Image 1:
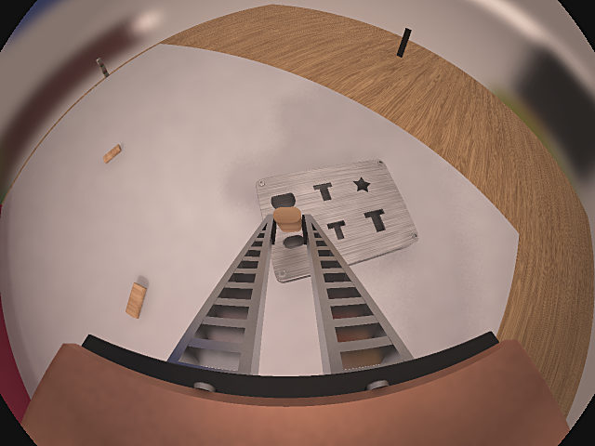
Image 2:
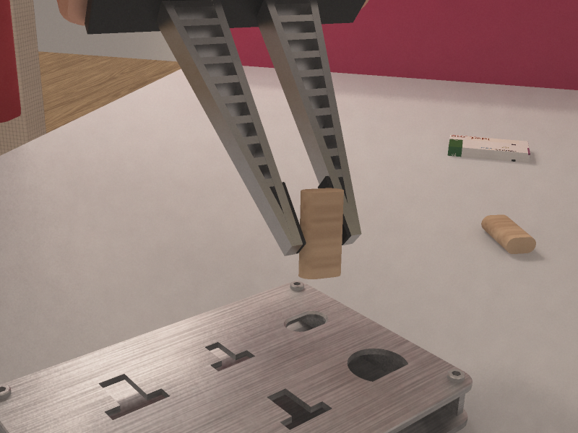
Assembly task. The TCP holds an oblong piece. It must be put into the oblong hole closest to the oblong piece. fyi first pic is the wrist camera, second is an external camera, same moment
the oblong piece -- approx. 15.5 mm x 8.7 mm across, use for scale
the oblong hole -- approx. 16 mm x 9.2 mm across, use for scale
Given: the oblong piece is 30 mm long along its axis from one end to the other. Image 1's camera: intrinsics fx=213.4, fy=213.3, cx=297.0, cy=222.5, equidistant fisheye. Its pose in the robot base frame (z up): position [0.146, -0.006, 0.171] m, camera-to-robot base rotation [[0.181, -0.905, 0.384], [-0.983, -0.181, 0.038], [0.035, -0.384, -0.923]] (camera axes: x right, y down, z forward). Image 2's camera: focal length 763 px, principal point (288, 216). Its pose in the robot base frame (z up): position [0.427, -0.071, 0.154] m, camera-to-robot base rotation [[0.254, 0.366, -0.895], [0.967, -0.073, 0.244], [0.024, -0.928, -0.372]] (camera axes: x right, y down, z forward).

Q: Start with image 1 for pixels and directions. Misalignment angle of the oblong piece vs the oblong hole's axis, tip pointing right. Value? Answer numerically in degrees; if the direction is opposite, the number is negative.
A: 4

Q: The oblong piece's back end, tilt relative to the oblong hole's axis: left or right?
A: Left

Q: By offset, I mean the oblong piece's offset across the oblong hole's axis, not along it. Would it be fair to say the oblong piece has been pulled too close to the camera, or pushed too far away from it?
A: pushed

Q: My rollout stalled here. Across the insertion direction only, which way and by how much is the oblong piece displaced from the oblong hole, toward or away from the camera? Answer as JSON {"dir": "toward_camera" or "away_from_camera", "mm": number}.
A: {"dir": "away_from_camera", "mm": 4.4}

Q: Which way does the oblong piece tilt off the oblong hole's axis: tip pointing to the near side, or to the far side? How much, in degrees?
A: Far side, 10°

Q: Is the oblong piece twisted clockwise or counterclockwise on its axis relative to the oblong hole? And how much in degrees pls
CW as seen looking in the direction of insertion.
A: Clockwise, 14°

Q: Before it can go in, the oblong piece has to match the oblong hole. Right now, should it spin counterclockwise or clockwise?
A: counterclockwise
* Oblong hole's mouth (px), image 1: (293, 241)
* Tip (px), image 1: (291, 225)
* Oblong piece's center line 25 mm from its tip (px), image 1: (287, 216)
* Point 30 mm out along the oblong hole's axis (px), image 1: (294, 226)
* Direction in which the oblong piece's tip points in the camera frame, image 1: [0.05, 0.21, 0.98]
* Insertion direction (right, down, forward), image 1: [-0.04, 0.38, 0.92]
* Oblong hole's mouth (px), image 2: (306, 321)
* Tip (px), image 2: (319, 275)
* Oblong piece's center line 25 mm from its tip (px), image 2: (321, 204)
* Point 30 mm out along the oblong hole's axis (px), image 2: (309, 245)
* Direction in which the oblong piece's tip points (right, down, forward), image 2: [-0.02, 0.98, 0.18]
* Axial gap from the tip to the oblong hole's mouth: 20.1 mm
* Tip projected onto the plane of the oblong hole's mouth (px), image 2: (317, 325)
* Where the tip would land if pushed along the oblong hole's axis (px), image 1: (290, 235)

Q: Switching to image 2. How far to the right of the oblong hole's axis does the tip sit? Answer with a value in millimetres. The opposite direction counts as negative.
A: 4.1

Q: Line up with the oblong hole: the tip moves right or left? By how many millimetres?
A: Left, 4.1 mm
